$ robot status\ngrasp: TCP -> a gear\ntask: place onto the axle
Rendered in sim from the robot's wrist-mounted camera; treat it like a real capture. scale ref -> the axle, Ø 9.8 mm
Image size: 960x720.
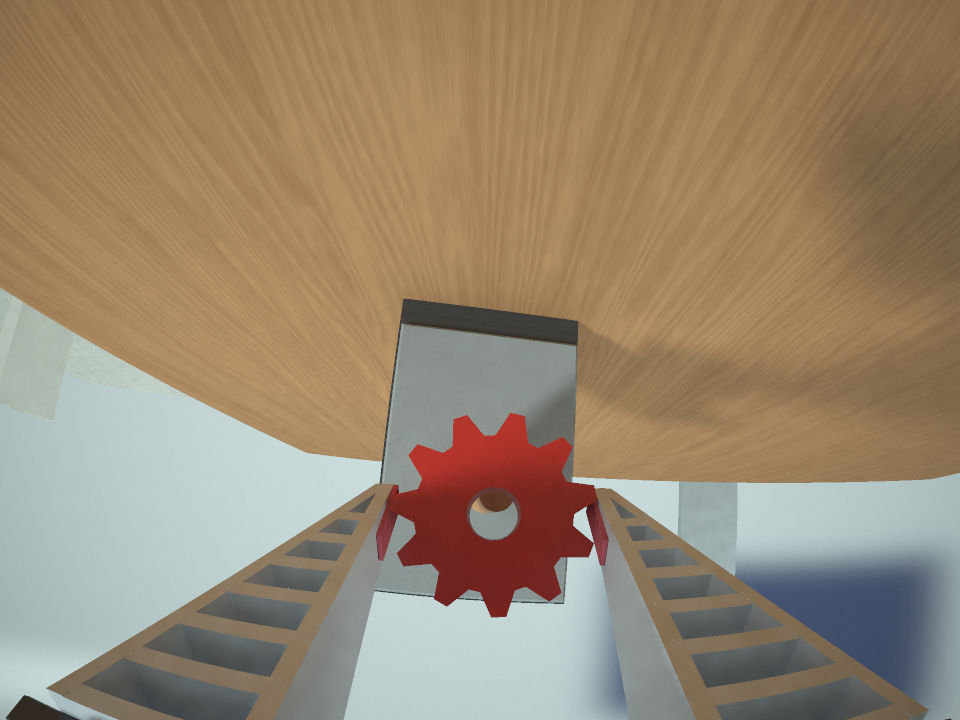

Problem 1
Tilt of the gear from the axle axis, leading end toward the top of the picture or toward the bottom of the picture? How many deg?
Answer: 1° down
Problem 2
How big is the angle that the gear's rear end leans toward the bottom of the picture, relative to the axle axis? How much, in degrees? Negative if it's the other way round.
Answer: -1
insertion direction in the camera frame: [-0.13, 0.29, 0.95]
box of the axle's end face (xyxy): [479, 477, 514, 511]
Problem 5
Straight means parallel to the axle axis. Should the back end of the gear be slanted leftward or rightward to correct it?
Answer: It should be slanted rightward.
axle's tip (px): [496, 494]
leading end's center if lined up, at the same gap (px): [503, 492]
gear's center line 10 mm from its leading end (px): [493, 514]
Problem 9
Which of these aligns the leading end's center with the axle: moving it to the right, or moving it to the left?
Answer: right
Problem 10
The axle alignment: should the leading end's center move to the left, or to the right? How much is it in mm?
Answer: 2.5 mm right
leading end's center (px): [493, 516]
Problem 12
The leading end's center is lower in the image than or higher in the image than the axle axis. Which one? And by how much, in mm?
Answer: 6.1 mm lower
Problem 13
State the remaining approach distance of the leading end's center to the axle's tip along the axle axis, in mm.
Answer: Hard to tell from nearly end-on: probably 5 to 21 mm. A look from the side would help.
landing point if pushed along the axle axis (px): [487, 516]
